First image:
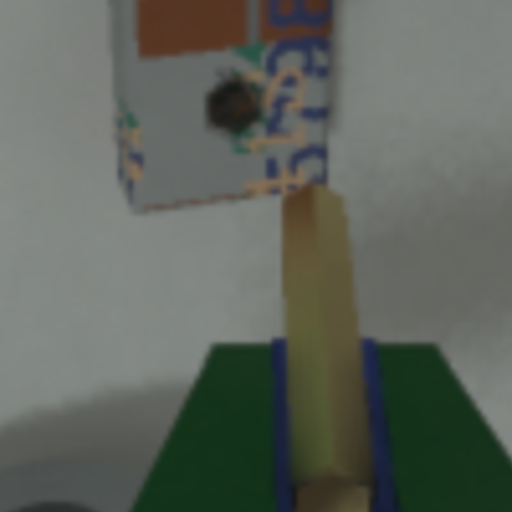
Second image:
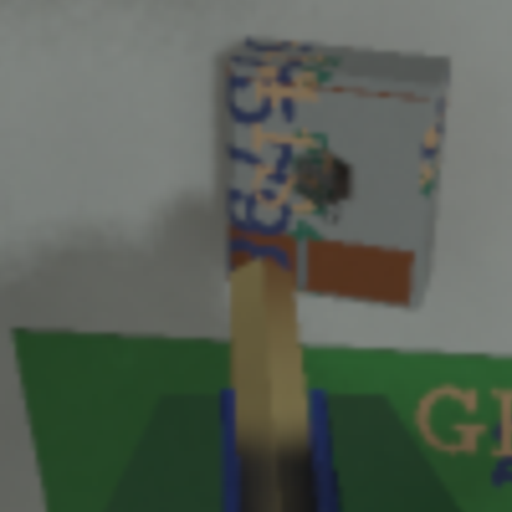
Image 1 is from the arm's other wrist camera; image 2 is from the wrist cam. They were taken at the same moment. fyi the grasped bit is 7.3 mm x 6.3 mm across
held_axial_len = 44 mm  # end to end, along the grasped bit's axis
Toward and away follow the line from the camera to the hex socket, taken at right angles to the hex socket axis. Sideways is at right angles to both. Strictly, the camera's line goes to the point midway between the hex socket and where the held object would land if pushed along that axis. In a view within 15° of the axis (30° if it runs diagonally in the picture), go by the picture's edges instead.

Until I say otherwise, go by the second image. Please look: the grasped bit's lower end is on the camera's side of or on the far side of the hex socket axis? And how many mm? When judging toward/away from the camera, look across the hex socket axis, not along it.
far side, 0.5 mm

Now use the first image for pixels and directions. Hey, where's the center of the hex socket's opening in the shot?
(238, 108)

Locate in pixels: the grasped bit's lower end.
(312, 211)

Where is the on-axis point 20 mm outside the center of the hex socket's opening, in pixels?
(291, 191)

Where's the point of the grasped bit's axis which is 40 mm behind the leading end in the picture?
(330, 470)

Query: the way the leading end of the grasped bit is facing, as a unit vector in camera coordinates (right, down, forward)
[0.00, -0.52, 0.86]

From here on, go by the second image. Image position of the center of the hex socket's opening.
(320, 181)

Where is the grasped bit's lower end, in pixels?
(260, 286)

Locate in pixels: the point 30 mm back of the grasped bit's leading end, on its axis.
(272, 469)

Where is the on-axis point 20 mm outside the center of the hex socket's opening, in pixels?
(278, 262)

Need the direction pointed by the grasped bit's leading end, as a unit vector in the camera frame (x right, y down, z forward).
[0.00, -0.52, 0.86]

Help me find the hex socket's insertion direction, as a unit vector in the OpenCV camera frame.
[0.28, -0.49, 0.83]

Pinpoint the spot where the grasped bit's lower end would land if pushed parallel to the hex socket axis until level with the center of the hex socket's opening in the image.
(315, 183)

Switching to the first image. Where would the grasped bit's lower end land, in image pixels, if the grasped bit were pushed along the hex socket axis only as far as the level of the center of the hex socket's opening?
(243, 105)
